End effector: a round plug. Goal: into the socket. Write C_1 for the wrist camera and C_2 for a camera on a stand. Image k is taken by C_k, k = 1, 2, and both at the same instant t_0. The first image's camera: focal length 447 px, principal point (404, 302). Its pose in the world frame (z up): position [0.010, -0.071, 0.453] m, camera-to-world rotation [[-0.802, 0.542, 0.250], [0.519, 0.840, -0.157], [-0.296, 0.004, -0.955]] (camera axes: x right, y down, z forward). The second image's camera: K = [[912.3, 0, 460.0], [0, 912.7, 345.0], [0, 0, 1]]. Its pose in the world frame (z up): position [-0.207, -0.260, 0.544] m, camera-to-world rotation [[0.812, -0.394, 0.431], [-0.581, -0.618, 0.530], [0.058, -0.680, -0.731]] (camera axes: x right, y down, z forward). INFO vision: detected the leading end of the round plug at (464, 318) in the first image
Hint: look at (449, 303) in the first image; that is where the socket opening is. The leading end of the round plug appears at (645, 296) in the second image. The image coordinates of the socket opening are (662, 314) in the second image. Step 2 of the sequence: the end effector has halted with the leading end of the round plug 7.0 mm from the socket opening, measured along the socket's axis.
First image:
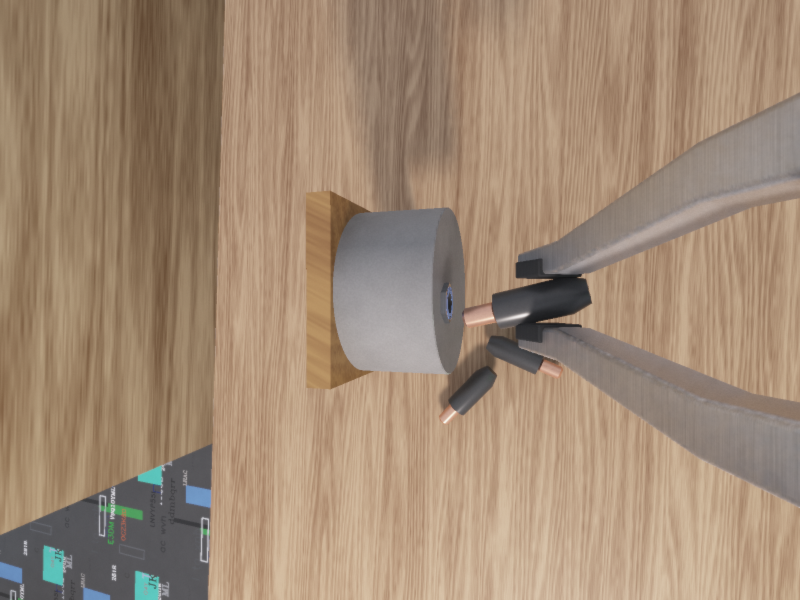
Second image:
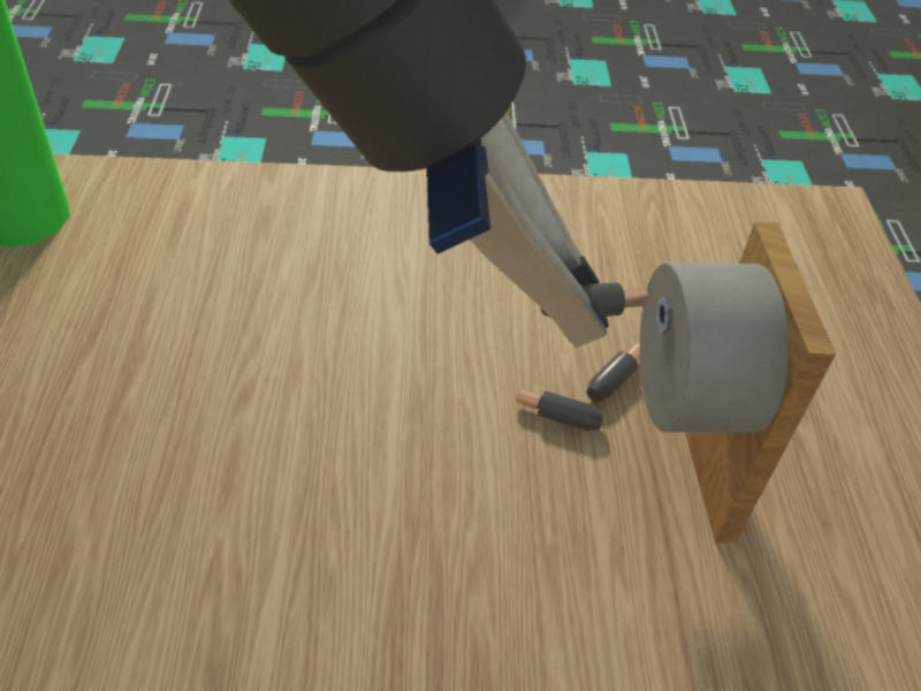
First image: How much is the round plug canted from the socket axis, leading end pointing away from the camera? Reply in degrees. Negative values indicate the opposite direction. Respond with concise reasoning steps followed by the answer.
If it were straight, the round plug would be seen about 80° from end-on
It's seen about 73° from end-on
Its rear end leans 80 - 73 = 7° nearer to the camera, so its leading end points further from the camera
So: 7
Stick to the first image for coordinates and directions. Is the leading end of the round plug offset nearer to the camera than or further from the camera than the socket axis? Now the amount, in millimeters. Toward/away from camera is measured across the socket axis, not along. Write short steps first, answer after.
The first image: leading end at (464, 318), socket at (449, 303)
The second image: leading end at (645, 296), socket at (662, 314)
Let g be the gap along the axis, d the offset away from the first image's camera, and s the offset downward in the first image
s ≈ 6.5 mm
In the first image it looks 6.0 mm out along the axis: 0.98 g + 0.2 d = 6.0
In the second image it looks -7.6 mm across the axis (down is positive): 0.69 d - 0.72 s = -7.6
Solving: g = 7.0 mm, d = -4.2 mm
So: nearer, 4.2 mm
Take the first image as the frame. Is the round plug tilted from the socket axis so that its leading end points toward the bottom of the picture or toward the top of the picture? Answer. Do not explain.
down
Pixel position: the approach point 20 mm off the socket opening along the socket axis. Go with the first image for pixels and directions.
(497, 302)
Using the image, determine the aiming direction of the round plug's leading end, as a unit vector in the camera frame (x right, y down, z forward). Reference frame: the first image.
[-0.89, 0.22, 0.40]
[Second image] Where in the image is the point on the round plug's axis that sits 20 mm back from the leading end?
(604, 299)
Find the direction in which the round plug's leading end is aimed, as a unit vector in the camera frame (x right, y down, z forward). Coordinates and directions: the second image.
[0.95, -0.08, 0.31]
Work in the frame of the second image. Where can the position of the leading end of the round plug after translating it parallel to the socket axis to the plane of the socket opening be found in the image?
(661, 297)
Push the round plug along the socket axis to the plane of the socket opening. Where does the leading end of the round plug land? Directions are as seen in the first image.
(447, 318)
